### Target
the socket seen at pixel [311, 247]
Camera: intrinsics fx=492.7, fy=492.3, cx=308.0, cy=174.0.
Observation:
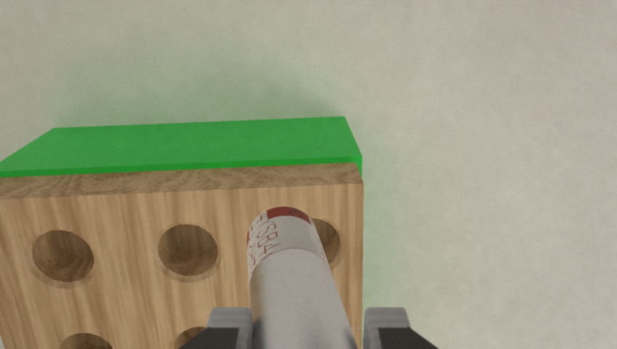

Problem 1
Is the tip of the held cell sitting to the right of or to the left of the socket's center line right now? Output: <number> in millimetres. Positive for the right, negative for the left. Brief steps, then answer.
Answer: Tip at (282, 238), socket at (311, 247)
Gap along the axis ≈ 25.5 mm
Pushed straight in, it lands at (282, 197)
Its miss has a component of 26.1 px to the left
Scale that way ≈ 3.18 px/mm
Offset = 26.1 / 3.18 = 8.2 mm
=> -8.2
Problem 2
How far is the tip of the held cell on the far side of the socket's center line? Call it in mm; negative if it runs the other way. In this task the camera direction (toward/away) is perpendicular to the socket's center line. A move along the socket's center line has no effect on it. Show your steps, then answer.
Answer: Tip at (282, 238), socket at (311, 247)
Gap along the axis ≈ 25.5 mm
Pushed straight in, it lands at (282, 197)
Its miss has a component of 50.7 px nearer to the camera
Scale that way ≈ 2.84 px/mm
Offset = 50.7 / 2.84 = 17.9 mm
=> -17.9
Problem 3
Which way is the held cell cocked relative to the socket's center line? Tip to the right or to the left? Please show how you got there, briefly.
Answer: Tip at (282, 238)
30 mm back along its center line: (295, 306)
If it were straight, that would be at (281, 310)
The difference has a component of 14.5 px to the right
At about 4.94 px/mm, that's 14.5 / 4.94 = 2.9 mm
Its tail end leans asin(2.9 / 30) = 6° that way, so its tip points to the left
=> left
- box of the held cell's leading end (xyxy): [246, 205, 316, 269]
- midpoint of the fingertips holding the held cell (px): (308, 330)
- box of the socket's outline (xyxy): [281, 220, 340, 272]
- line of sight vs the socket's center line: 30 deg
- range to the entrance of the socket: 16.0 cm
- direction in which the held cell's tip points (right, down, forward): [-0.14, -0.34, 0.93]
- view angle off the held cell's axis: 28 deg
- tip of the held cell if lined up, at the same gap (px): (315, 294)
